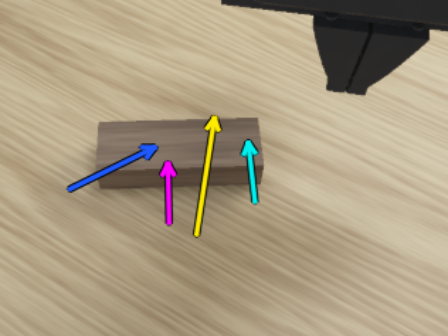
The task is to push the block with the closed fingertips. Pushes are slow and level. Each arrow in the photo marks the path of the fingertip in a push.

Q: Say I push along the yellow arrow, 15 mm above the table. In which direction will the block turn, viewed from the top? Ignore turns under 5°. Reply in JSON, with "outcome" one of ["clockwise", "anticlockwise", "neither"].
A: {"outcome": "anticlockwise"}
